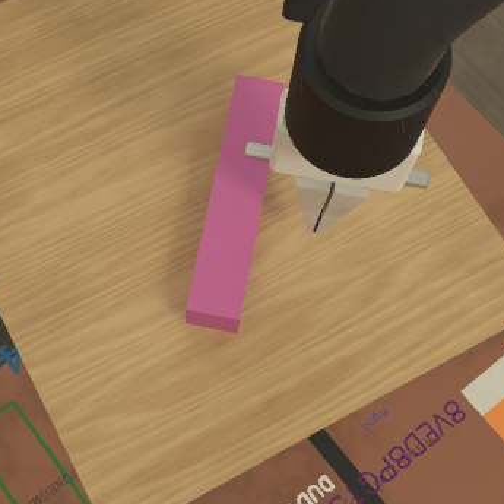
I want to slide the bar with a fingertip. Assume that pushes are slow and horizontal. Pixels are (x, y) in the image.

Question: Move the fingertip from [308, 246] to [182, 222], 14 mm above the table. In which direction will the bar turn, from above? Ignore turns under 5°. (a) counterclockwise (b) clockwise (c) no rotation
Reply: b
